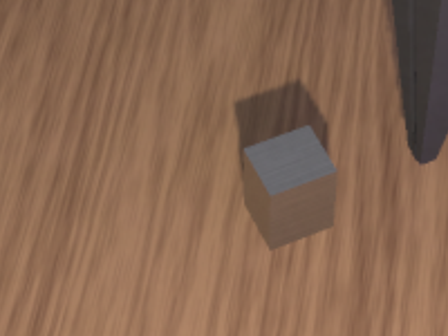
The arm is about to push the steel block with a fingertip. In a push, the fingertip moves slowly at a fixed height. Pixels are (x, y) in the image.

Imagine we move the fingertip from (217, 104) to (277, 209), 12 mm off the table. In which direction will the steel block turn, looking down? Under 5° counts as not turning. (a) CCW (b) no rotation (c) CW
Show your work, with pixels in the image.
In the image, it goes mostly down.
The center of mass is at (289, 188). Projected to the push's height, it's at (289, 197).
The push's line passes left of the center of mass.
Pushing down, left of the center of mass, turns it counterclockwise.
Answer: a
